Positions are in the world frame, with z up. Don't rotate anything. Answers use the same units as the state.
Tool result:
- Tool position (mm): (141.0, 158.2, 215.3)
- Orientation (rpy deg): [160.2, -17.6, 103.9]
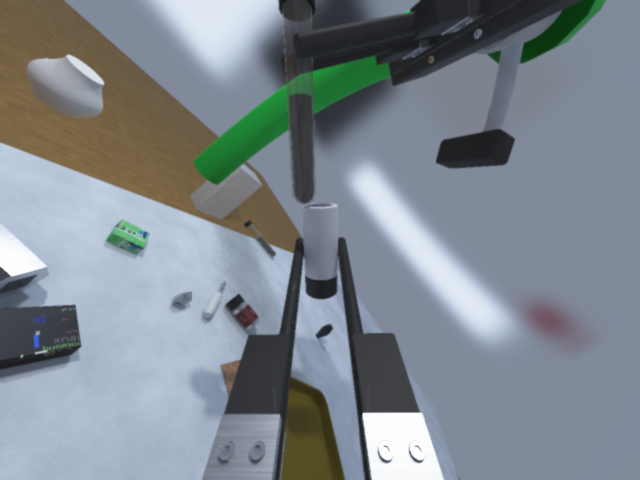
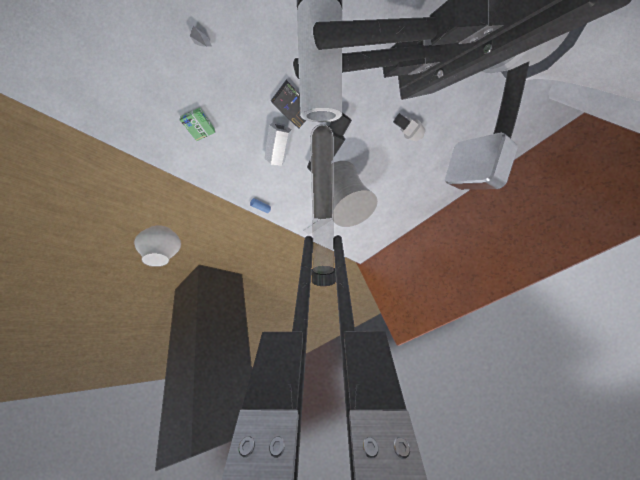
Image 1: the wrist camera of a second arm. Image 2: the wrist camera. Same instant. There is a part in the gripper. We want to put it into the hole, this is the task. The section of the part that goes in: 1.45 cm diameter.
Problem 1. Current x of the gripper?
141.0
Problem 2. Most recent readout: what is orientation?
[160.2, -17.6, 103.9]
